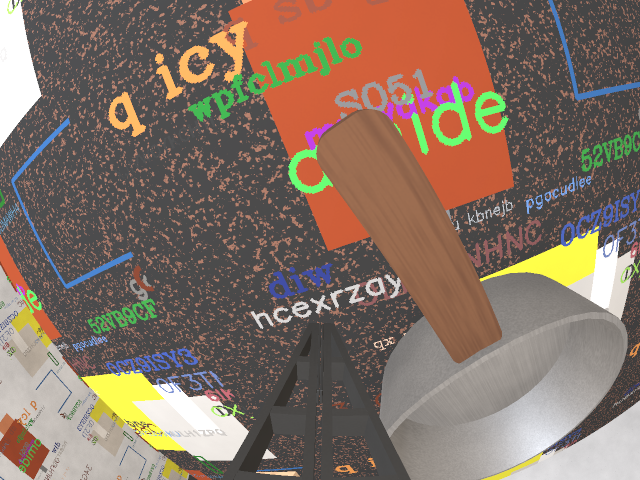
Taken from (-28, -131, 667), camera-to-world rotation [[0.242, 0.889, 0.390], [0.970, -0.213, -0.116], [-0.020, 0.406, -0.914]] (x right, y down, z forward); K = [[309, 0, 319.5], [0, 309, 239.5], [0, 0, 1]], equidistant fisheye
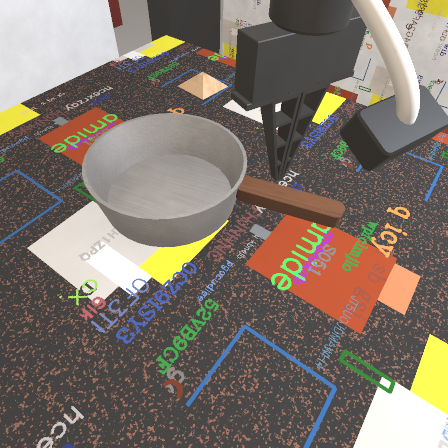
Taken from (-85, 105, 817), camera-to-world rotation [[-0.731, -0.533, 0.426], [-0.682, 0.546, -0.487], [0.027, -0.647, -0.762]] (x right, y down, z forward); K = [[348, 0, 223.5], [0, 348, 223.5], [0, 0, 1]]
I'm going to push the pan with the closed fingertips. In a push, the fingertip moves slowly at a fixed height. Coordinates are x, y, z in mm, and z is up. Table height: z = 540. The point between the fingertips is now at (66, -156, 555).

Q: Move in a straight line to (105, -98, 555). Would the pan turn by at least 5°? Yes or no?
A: No
